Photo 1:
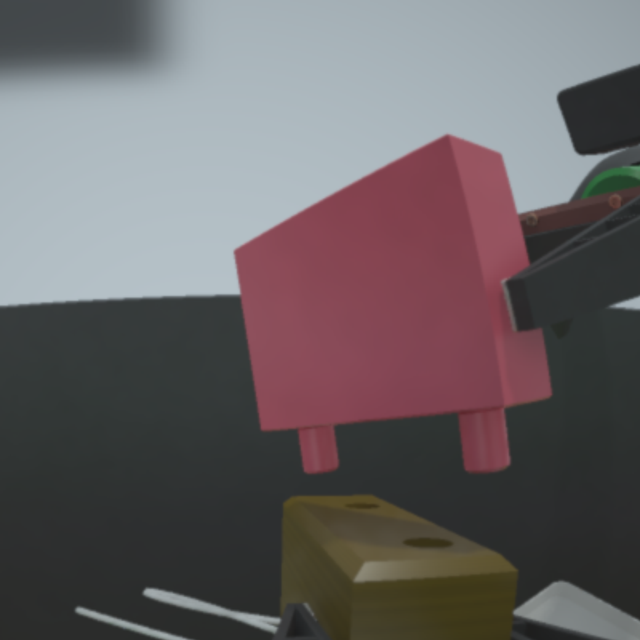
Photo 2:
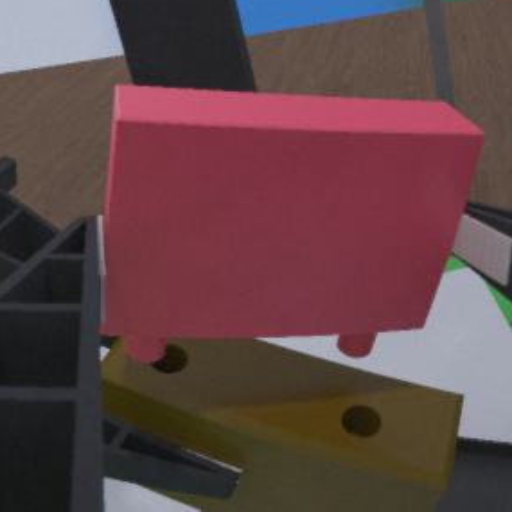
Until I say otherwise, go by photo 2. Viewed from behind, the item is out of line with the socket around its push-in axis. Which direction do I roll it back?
Clockwise
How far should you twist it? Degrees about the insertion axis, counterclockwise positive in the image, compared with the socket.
-29
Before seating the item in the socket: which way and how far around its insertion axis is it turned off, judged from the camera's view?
counterclockwise 29°
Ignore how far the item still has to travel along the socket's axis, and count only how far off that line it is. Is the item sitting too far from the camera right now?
Yes
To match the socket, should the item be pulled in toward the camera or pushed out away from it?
Pulled in
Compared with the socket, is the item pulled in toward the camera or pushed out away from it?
Pushed out
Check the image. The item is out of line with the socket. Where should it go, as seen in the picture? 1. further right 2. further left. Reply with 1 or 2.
1
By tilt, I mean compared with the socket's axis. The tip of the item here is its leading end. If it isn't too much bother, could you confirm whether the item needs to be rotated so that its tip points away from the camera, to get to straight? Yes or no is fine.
Yes
